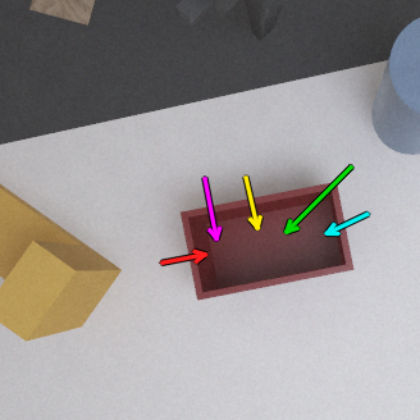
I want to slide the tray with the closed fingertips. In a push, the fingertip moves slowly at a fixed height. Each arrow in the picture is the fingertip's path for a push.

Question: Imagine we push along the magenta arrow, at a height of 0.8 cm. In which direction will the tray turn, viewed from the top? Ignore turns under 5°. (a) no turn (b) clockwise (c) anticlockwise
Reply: c
